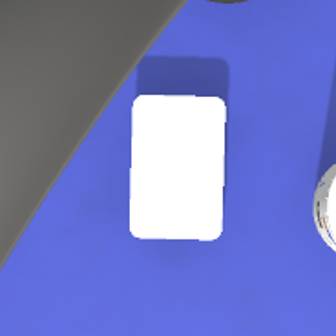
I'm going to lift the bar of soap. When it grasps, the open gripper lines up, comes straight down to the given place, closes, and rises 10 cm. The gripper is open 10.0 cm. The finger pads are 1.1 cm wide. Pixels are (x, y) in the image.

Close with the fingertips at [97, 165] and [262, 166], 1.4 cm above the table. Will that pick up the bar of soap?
Yes
